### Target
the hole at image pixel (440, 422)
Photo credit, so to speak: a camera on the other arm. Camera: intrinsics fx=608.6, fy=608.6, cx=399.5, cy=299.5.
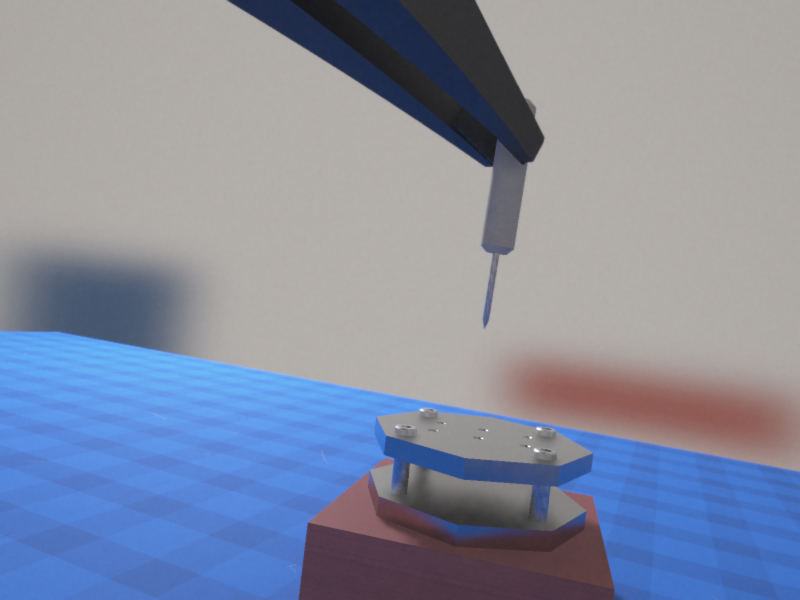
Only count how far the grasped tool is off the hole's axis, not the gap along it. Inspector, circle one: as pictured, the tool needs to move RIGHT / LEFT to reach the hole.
Left
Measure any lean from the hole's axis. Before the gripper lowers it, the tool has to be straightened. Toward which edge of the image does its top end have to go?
Left
